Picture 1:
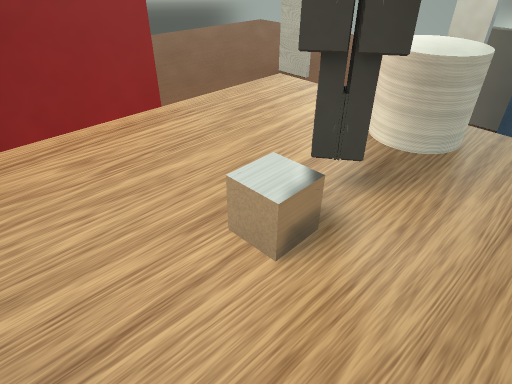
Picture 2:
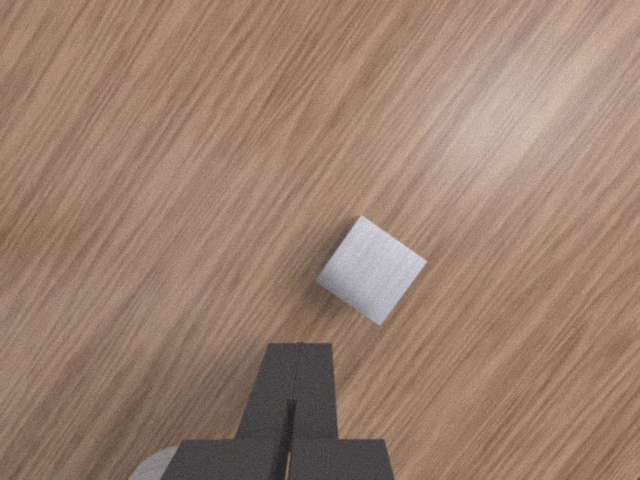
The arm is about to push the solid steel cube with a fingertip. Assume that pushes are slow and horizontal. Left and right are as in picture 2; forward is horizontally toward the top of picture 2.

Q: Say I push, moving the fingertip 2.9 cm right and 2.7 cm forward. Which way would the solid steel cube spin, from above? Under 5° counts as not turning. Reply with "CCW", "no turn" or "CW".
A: CCW

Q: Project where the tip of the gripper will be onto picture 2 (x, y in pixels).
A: [365, 302]

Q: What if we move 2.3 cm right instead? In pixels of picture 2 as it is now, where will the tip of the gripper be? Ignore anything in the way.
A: [352, 362]

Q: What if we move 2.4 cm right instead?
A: [353, 362]

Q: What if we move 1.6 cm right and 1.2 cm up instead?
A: [337, 377]
